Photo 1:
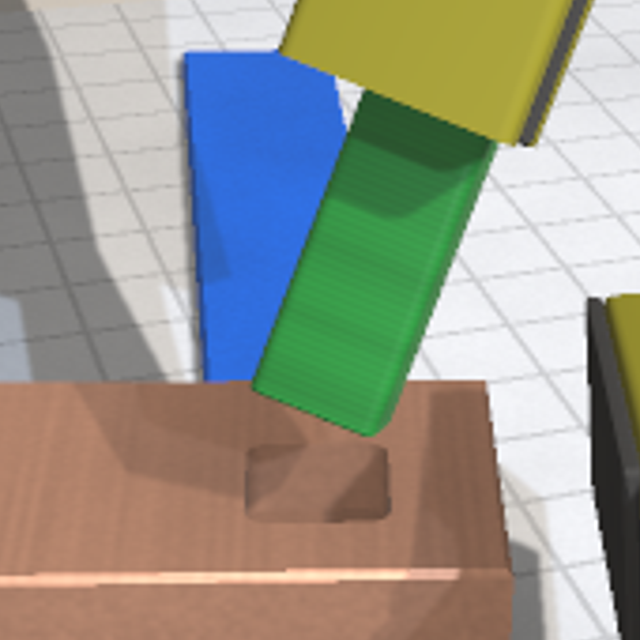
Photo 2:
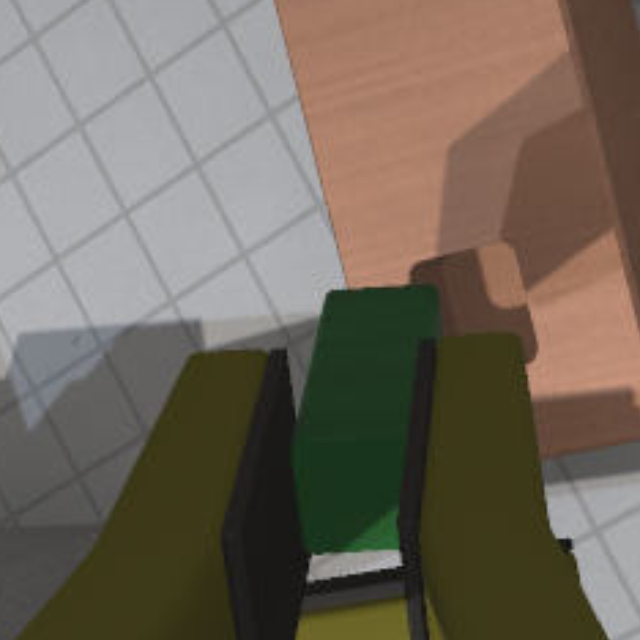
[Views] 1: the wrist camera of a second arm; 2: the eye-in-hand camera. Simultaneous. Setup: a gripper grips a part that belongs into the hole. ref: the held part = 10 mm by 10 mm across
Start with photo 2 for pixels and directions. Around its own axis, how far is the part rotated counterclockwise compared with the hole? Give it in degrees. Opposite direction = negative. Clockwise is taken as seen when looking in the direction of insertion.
-15
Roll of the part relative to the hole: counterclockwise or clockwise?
clockwise
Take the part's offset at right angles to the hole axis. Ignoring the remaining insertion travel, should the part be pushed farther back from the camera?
No.
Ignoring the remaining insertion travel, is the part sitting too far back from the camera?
Yes.
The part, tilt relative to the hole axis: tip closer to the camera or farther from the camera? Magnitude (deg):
20 degrees farther
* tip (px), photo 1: [320, 407]
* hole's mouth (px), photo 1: [317, 481]
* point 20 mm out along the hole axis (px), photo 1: [316, 258]
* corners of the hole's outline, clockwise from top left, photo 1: [246, 443], [387, 442], [392, 521], [243, 523]
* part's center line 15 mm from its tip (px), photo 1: [391, 223]
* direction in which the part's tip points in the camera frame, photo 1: [-0.37, 0.92, 0.10]
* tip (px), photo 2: [386, 337]
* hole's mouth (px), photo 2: [472, 312]
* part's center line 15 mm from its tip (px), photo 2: [375, 412]
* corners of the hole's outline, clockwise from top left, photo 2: [404, 265], [511, 238], [542, 361], [434, 384]
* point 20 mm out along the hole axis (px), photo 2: [362, 344]
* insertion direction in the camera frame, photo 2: [0.36, -0.15, 0.92]
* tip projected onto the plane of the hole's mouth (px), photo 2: [437, 323]
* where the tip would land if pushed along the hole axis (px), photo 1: [320, 509]
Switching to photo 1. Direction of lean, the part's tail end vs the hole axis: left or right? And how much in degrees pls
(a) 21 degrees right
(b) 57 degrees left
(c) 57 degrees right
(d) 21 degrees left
a
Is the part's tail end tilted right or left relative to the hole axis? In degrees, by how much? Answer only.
21 degrees right
